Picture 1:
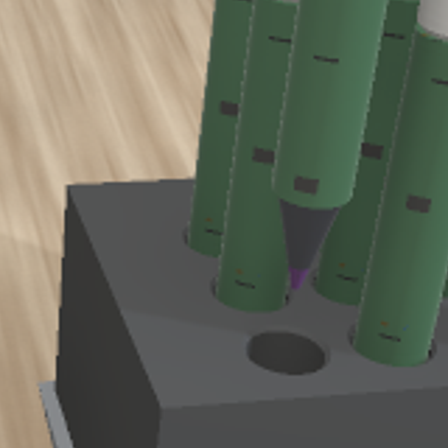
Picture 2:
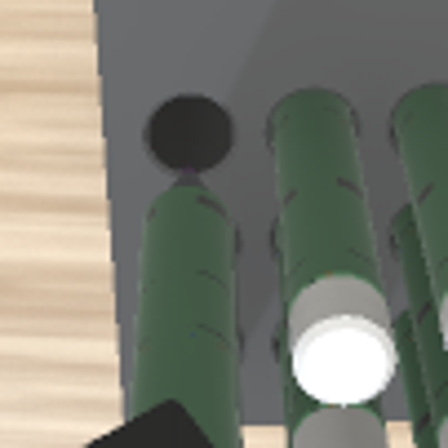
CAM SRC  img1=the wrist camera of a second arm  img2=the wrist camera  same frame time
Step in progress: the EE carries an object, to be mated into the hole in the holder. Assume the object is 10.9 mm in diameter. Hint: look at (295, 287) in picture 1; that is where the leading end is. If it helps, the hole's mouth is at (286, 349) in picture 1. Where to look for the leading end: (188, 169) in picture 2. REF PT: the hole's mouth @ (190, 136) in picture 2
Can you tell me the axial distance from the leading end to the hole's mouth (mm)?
10.9

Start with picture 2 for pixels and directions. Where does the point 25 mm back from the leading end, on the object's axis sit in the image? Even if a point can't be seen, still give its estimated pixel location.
(186, 262)

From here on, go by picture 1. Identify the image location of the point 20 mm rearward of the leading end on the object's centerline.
(316, 162)

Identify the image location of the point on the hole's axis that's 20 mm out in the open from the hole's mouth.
(305, 231)

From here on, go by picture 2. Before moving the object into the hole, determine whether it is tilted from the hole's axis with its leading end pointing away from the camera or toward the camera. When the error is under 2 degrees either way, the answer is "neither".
neither

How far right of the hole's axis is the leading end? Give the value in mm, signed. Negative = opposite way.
-0.2

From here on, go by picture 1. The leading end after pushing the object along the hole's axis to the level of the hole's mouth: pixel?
(285, 350)

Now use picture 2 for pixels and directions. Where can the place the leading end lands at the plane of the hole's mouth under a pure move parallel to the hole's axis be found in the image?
(189, 135)
